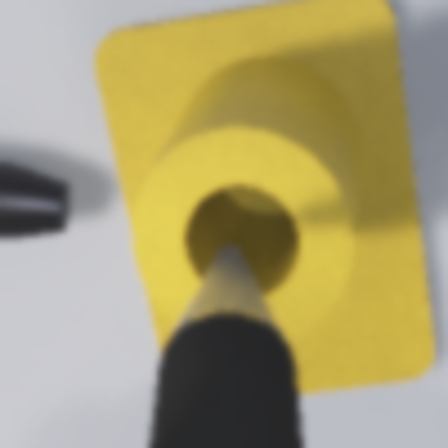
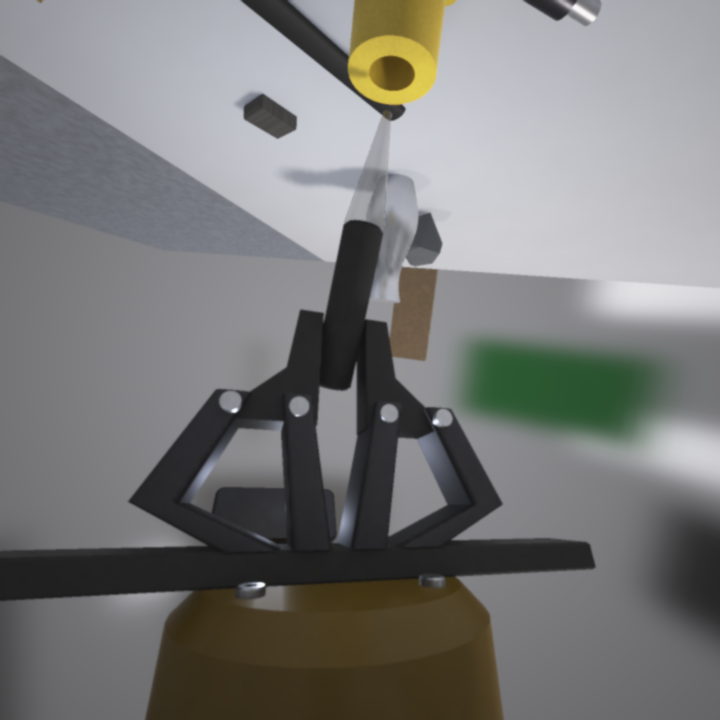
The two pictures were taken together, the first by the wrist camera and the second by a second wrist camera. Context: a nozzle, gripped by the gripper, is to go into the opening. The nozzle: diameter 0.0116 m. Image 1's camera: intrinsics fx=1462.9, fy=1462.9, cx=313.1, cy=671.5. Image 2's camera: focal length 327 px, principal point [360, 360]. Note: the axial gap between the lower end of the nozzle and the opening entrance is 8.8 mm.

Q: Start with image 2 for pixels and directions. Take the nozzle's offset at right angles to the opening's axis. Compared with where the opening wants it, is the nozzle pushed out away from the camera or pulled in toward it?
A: Pushed out

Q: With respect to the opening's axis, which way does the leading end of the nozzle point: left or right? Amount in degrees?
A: right, 6°

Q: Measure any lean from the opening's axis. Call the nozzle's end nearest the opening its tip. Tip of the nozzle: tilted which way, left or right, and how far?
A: 6° to the right

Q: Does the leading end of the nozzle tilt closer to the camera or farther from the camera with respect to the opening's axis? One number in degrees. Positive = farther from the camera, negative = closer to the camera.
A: 1

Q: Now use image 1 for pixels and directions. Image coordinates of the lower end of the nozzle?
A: [229, 257]

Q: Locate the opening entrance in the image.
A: [242, 243]

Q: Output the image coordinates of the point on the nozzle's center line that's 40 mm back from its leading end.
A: [227, 418]

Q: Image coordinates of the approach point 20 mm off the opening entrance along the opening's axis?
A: [221, 309]

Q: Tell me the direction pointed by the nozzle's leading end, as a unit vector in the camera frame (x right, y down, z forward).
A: [-0.04, -0.55, 0.83]

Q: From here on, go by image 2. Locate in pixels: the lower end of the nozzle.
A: [387, 113]

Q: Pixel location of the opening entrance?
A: [391, 74]

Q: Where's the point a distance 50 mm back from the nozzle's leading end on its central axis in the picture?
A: [350, 292]

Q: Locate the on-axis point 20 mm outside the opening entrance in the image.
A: [383, 153]

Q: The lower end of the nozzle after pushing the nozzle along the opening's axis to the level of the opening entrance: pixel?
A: [391, 78]

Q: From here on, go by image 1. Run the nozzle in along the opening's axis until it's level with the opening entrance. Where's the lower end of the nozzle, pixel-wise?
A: [238, 230]

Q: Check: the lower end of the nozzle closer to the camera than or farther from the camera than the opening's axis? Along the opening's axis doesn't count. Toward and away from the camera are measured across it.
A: closer
